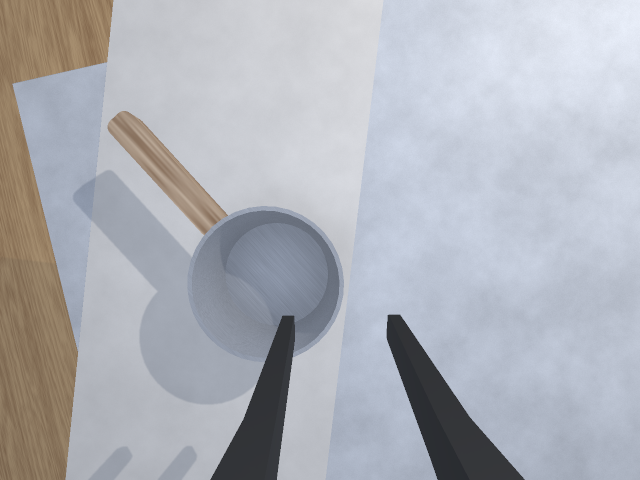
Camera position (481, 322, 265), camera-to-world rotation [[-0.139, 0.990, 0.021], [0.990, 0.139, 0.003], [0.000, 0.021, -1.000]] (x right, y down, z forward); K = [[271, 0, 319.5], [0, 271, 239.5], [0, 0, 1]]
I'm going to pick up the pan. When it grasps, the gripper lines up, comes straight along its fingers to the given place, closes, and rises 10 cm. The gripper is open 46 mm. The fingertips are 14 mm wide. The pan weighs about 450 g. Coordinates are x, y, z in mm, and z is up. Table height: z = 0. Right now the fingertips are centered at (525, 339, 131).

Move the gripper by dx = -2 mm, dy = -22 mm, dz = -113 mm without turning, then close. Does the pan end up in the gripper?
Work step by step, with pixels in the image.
Open fingertips: (282, 278) and (332, 278)
Their height above the table: 19 mm
Way in: a finger hits the pan at (339, 306).
Answer: No.
